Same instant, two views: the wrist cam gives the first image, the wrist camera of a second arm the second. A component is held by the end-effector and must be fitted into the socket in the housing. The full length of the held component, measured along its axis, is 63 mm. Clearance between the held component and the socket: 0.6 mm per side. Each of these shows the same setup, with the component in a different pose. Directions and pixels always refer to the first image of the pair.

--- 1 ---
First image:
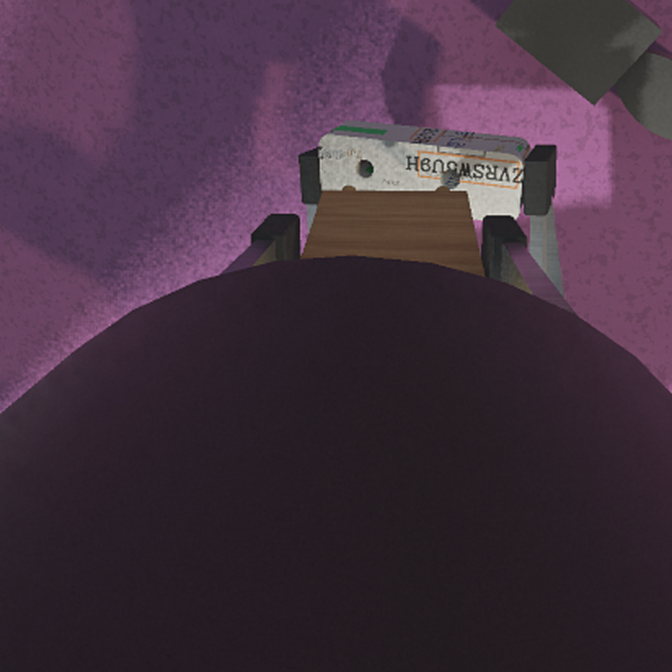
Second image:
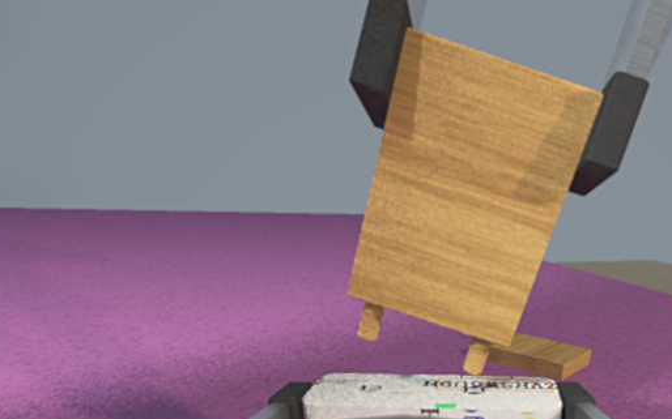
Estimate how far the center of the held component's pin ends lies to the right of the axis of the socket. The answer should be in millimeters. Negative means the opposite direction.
0.1
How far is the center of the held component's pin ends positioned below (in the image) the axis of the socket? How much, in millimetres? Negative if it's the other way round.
2.0
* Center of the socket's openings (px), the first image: (406, 174)

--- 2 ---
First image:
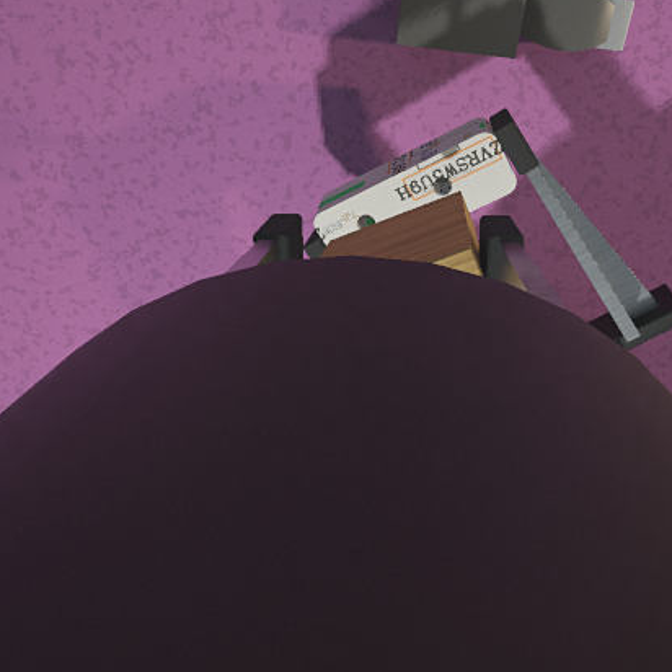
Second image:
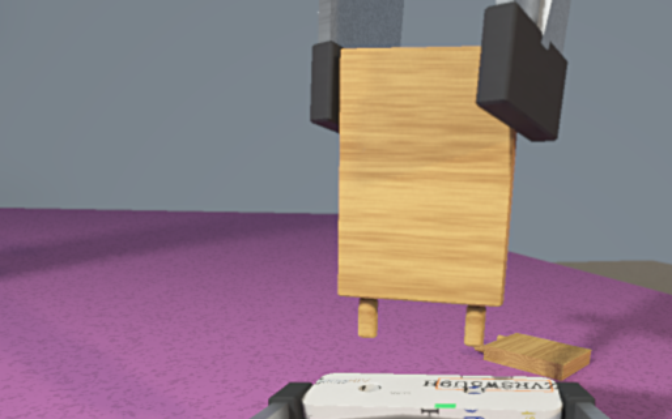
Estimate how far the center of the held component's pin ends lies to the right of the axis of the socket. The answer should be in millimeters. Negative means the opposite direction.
-0.1
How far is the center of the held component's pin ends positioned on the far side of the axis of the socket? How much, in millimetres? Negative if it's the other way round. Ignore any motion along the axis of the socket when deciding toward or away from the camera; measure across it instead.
0.0
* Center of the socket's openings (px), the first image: (403, 205)
